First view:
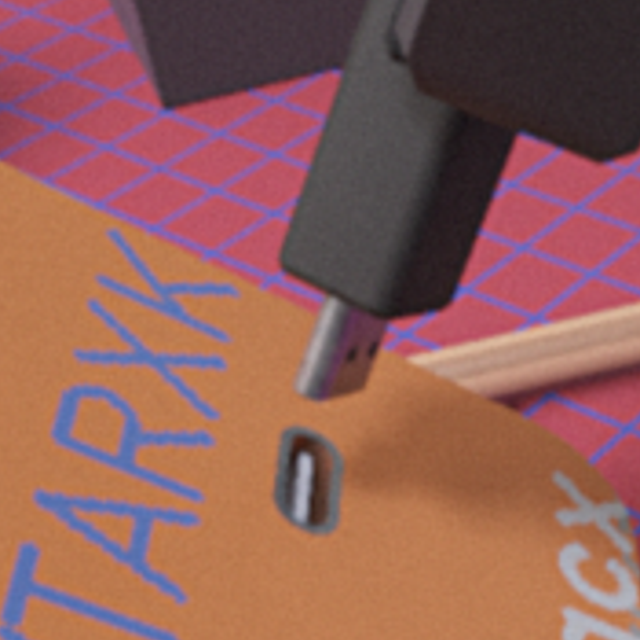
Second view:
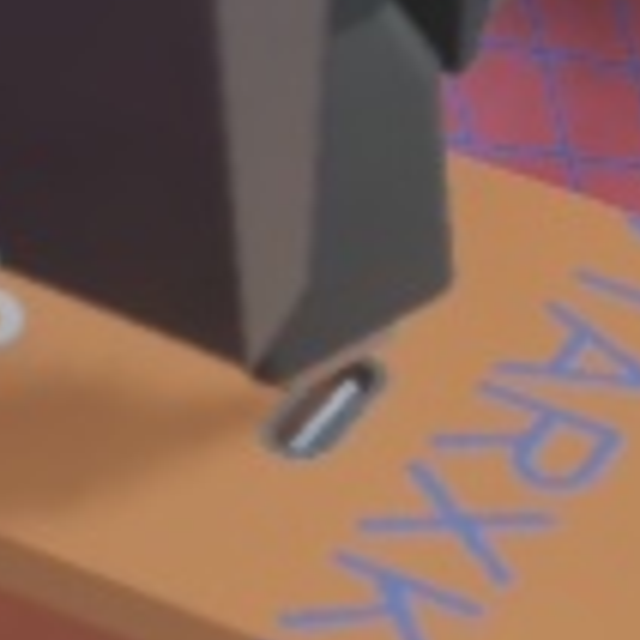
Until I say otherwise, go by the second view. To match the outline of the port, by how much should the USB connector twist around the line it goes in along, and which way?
Anticlockwise, 30°.
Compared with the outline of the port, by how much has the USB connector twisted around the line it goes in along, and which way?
Clockwise, 30°.
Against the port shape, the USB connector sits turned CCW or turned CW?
CW
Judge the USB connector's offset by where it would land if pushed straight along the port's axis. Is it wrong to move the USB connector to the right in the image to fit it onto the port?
Yes
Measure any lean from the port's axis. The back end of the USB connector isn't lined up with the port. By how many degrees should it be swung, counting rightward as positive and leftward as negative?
+4°
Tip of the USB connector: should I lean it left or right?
Left.
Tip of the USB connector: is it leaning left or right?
Right.
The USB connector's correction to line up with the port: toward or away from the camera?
Away
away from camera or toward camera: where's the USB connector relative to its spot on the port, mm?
toward camera, 2.3 mm
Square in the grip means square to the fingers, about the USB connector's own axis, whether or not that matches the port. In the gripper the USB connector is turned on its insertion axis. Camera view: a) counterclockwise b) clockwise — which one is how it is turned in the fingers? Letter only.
b
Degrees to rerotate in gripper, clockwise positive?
-32°
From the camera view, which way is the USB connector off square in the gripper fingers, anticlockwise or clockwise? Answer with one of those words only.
clockwise
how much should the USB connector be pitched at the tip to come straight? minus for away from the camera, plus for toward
+21°
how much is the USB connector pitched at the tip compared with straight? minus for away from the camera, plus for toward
-21°
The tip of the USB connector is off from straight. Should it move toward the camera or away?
toward
